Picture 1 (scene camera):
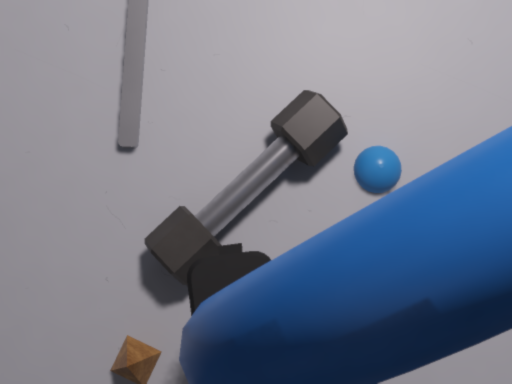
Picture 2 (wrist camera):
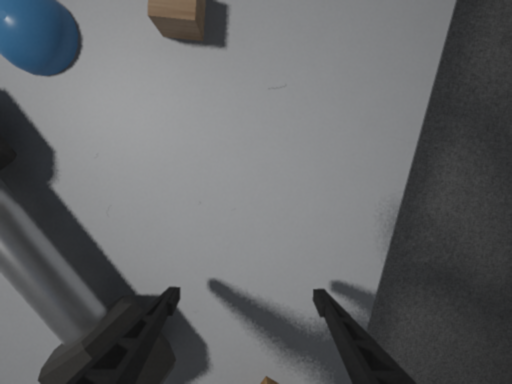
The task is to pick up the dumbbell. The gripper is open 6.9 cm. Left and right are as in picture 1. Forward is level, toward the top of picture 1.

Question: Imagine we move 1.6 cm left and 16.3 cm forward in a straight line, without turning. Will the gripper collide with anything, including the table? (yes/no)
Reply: yes
